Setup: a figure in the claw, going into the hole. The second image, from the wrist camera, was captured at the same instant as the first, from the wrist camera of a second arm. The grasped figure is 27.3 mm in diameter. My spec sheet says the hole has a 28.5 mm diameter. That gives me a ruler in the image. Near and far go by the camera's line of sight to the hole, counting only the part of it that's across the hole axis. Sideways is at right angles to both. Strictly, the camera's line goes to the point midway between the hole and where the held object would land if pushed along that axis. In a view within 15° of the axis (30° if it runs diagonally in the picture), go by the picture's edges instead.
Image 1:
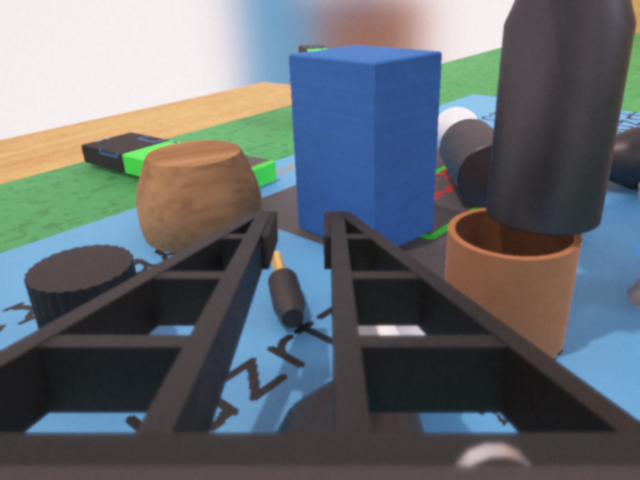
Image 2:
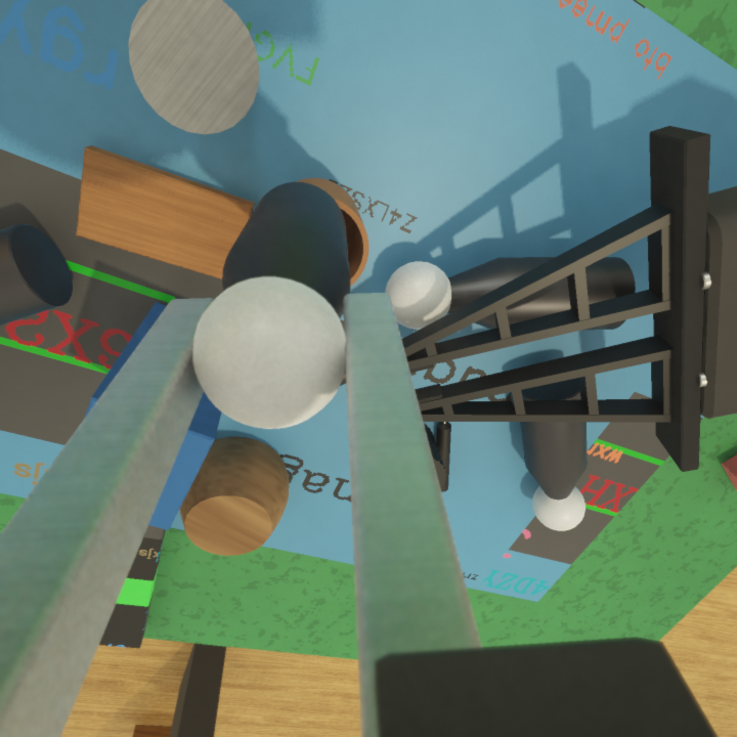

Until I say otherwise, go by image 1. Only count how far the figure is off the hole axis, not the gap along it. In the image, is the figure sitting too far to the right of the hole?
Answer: Yes

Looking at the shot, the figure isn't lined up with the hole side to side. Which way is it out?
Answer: Right

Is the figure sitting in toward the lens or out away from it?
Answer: out

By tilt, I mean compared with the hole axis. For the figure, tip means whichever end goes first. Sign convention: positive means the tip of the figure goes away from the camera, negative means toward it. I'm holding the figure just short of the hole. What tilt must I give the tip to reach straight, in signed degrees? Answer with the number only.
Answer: 3

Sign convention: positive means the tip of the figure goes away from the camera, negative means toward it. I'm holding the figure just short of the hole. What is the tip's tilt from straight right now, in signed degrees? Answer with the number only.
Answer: -3

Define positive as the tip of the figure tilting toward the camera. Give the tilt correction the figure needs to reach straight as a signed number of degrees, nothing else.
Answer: -3
